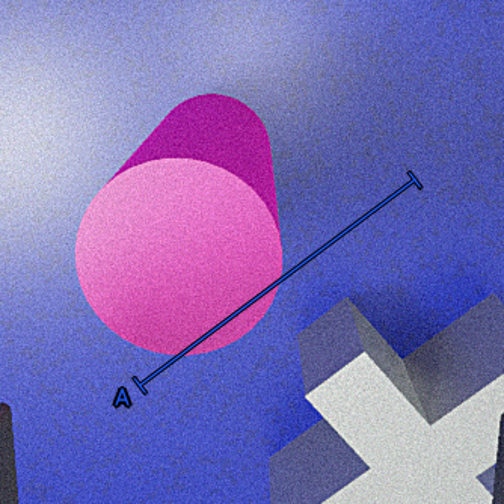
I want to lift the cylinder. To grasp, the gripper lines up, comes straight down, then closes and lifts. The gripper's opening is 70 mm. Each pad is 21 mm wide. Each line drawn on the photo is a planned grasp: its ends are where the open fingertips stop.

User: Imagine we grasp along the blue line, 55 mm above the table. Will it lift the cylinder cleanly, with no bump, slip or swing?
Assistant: No.
